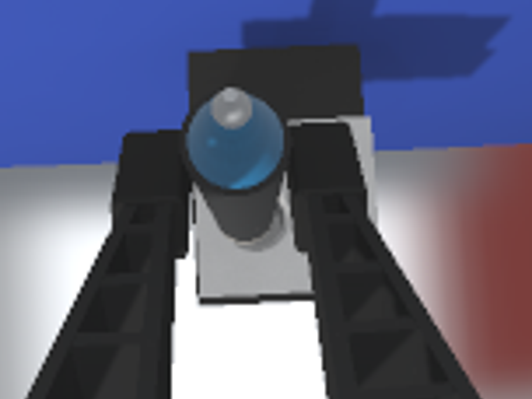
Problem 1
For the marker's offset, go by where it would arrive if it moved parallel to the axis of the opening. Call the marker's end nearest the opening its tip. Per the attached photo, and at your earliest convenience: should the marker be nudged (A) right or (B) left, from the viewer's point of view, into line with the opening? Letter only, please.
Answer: A
